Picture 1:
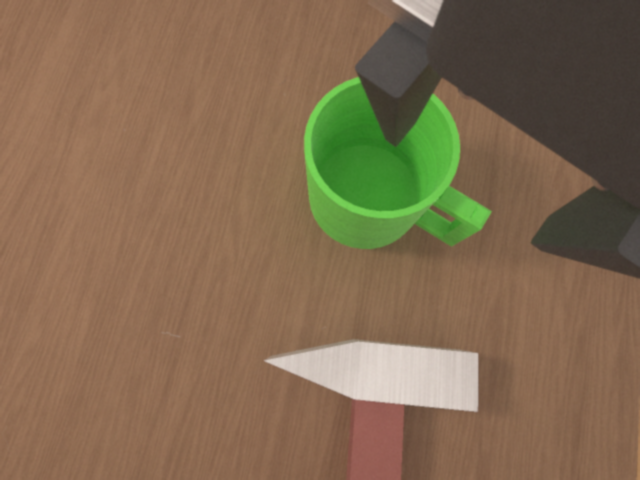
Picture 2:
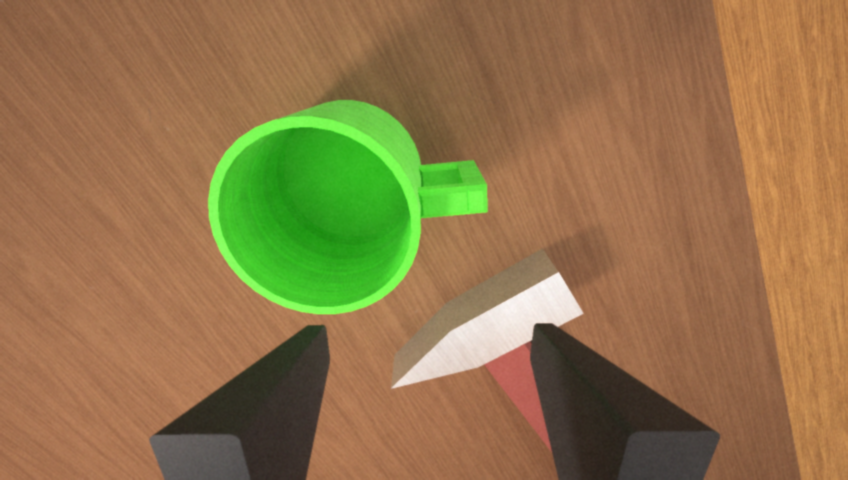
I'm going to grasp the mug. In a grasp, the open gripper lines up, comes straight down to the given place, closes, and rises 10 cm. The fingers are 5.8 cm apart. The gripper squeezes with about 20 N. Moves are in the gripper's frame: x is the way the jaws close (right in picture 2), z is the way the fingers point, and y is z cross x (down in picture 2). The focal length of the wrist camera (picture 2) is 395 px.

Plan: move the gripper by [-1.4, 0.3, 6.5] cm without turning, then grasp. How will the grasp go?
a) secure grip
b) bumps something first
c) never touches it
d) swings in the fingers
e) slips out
a
